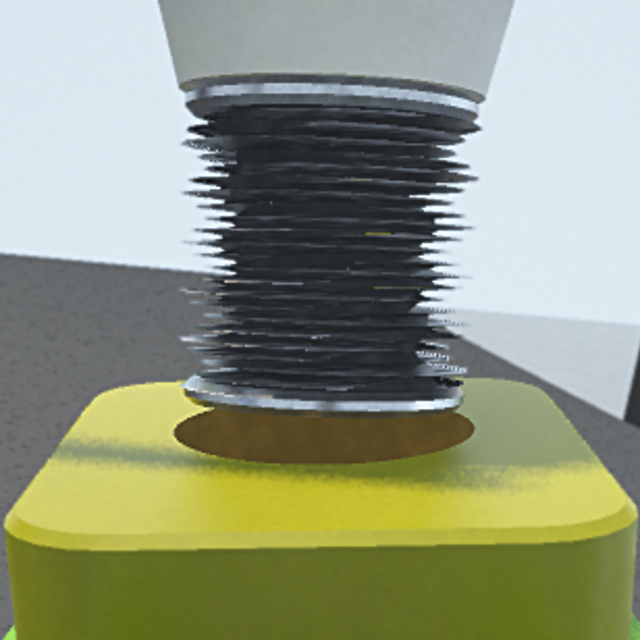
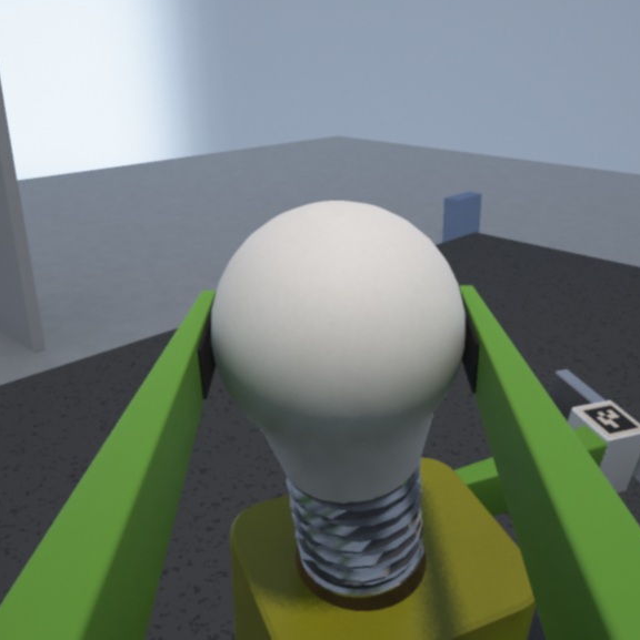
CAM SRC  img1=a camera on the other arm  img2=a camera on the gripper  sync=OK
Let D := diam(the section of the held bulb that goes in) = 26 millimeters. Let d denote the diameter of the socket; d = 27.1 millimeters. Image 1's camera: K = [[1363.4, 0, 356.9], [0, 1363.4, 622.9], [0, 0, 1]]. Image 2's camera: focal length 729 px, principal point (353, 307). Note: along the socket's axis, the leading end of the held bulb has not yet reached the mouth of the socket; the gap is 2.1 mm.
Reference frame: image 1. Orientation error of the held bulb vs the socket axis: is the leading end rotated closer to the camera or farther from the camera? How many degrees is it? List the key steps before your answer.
If it were straight, the held bulb would be seen about 78° from end-on
It's seen about 85° from end-on
Its rear end leans 85 - 78 = 7° farther from the camera, so its leading end points closer to the camera
So: Closer, 7°
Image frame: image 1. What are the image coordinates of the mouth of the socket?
(324, 427)
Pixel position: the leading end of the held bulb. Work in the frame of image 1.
(323, 404)
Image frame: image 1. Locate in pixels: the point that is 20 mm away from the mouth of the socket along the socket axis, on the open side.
(320, 194)
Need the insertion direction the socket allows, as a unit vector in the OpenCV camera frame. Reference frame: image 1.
[0.01, 0.93, 0.36]
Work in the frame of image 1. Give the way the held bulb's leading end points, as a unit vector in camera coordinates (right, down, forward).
[-0.03, 0.97, 0.25]
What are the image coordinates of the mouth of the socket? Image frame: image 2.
(360, 555)
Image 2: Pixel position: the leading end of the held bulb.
(361, 548)
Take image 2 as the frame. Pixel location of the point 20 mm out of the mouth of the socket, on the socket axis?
(366, 483)
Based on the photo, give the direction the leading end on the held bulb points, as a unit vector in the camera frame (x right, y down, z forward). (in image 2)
[0.08, 0.86, 0.50]
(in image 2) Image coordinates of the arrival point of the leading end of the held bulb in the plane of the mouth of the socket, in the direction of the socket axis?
(360, 555)
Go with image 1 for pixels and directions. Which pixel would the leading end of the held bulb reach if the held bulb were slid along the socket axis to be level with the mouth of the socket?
(324, 427)
